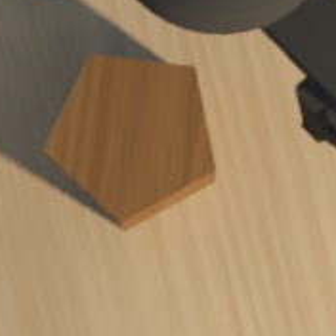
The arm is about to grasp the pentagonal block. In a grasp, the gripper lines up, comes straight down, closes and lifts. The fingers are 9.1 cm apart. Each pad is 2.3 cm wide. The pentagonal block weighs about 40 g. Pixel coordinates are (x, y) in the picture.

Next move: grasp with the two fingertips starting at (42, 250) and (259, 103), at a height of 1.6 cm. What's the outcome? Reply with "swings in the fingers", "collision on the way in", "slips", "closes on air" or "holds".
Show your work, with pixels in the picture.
Way in: clear.
The fingers overlap it by 1.3 cm from their tips.
Width at the pads: 5.0 cm
Once gripped, the pads press on it about 20° from head-on.
Weight: about 40 g
Center of mass: (134, 138), 1.6 cm horizontally from the middle of where it's gripped
The pads can hold that.
Answer: holds
